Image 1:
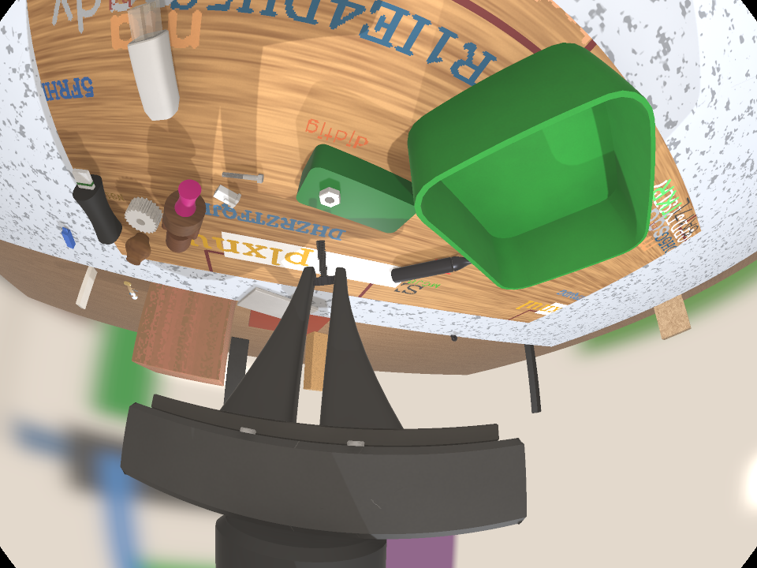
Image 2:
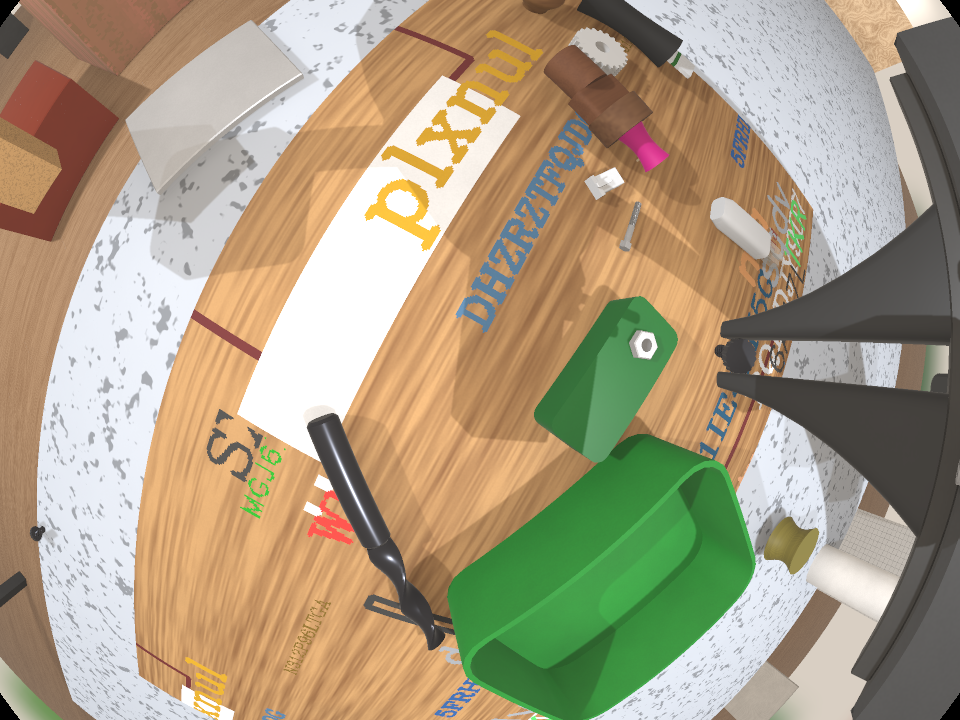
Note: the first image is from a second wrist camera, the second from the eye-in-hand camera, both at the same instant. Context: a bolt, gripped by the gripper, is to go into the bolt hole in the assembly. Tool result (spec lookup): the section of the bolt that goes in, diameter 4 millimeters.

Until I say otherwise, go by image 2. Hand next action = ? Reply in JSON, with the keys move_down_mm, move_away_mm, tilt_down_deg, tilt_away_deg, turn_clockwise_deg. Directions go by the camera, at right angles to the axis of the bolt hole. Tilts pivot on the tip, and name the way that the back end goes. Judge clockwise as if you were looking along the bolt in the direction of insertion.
{"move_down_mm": -0.6, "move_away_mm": -7.5, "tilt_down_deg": -4, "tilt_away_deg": 30, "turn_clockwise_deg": 0}
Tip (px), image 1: [320, 240]
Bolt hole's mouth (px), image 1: [329, 200]
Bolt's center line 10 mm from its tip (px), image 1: [322, 264]
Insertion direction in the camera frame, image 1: [0.00, -0.90, 0.44]
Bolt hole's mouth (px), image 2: [646, 345]
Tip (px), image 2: [719, 350]
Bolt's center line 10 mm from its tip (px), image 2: [730, 353]
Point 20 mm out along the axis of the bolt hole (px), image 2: [683, 346]
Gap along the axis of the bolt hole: 30 mm
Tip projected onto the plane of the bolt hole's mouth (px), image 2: [661, 347]
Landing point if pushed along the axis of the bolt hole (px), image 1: [327, 189]
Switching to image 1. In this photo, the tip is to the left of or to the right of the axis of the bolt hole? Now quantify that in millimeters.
2 mm left
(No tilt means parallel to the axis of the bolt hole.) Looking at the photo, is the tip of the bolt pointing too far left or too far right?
It's pointing too far left.
